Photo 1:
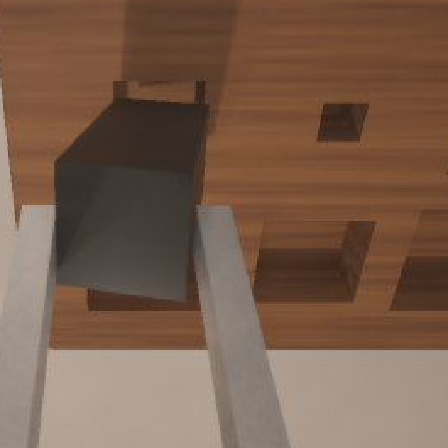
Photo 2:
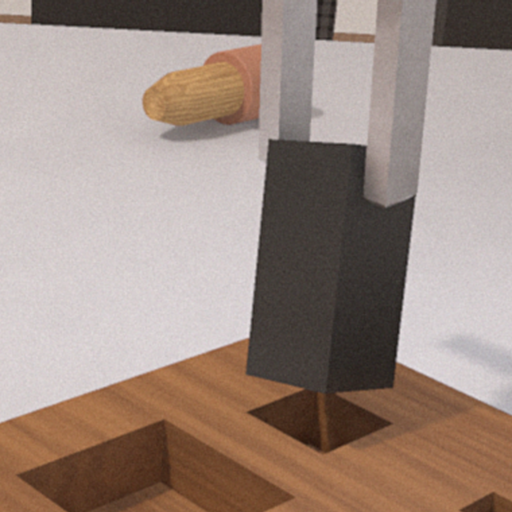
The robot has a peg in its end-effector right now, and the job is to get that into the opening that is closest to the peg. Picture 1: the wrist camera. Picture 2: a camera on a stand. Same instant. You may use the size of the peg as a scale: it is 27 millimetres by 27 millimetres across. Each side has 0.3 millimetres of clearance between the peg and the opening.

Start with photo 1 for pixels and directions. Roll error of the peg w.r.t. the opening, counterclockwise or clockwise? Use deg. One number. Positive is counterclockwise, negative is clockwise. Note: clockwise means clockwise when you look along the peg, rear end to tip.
0.0

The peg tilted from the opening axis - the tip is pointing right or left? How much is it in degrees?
9.6° right

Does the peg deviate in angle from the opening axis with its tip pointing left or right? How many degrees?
9.6° right

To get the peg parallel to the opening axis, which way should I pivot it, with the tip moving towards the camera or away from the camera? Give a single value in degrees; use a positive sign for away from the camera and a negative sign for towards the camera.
-15.1

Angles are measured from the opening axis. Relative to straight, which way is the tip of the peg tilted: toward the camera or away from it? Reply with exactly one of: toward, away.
away
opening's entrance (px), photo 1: (157, 122)
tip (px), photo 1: (159, 145)
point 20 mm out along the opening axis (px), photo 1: (162, 156)
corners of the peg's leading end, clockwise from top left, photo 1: (116, 97), (209, 104), (202, 193), (113, 184)
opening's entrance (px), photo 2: (319, 417)
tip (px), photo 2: (319, 381)
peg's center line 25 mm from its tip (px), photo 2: (329, 284)
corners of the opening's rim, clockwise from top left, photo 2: (245, 412), (316, 384), (394, 423), (322, 455)
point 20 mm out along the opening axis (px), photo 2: (328, 349)
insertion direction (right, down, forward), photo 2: [-0.05, 0.89, 0.46]
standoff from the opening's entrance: 11.2 mm
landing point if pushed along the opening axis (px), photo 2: (314, 419)
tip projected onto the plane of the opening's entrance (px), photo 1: (157, 127)
